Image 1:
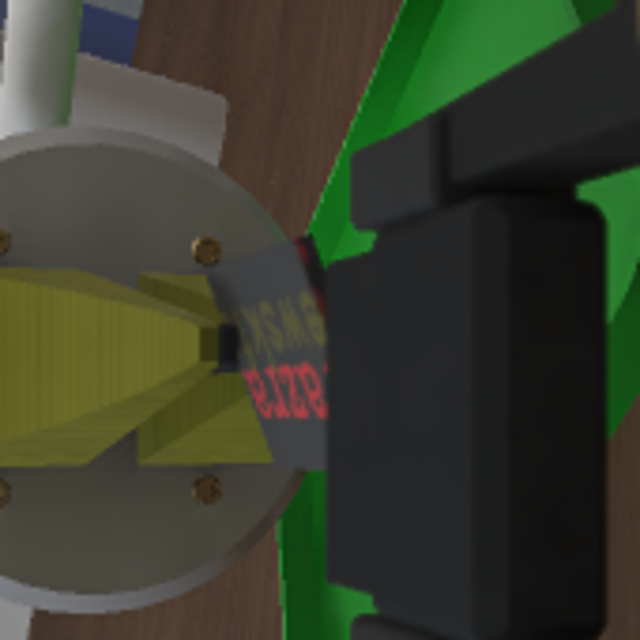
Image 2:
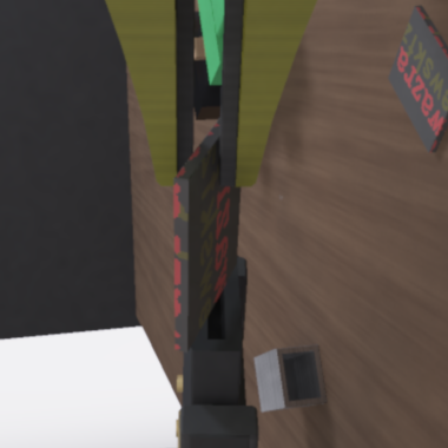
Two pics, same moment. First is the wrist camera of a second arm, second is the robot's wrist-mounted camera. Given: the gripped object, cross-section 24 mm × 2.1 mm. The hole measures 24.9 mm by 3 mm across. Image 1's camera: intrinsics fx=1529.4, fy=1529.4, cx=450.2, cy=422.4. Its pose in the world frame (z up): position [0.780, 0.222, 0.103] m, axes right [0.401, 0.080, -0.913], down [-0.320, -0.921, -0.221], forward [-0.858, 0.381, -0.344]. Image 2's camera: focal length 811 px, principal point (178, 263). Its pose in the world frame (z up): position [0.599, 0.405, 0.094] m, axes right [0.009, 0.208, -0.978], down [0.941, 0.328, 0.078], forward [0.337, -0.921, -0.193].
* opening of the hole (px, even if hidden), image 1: (367, 422)
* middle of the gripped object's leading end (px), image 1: (344, 355)
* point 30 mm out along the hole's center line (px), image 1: (270, 422)
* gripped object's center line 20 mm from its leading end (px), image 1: (279, 362)
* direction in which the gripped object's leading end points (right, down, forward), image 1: [0.41, 0.00, -0.91]
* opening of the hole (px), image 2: (215, 290)
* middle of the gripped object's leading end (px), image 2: (207, 305)
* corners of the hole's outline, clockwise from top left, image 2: (206, 247), (222, 247), (225, 339), (207, 339)
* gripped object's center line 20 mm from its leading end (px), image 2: (210, 206)
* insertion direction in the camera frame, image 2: [0.00, 0.78, 0.62]
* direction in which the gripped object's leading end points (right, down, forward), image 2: [0.00, 0.78, 0.62]
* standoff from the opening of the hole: 2.3 mm
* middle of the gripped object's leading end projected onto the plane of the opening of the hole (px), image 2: (207, 315)
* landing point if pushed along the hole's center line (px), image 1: (352, 354)

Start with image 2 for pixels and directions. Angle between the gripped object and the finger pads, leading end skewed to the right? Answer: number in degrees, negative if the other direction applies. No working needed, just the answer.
0

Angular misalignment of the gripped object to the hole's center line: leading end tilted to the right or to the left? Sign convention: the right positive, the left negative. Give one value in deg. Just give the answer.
0

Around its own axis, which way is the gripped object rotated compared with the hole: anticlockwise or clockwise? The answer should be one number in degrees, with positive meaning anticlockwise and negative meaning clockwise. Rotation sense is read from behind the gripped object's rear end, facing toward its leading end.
-21

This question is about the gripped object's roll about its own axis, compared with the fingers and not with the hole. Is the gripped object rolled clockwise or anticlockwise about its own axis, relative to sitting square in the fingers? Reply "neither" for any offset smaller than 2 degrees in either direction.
clockwise

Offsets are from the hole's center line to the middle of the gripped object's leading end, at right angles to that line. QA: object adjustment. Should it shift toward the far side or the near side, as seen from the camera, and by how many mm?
Far side, 6.5 mm

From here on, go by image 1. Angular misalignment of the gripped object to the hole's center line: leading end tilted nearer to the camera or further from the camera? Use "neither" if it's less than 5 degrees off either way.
neither
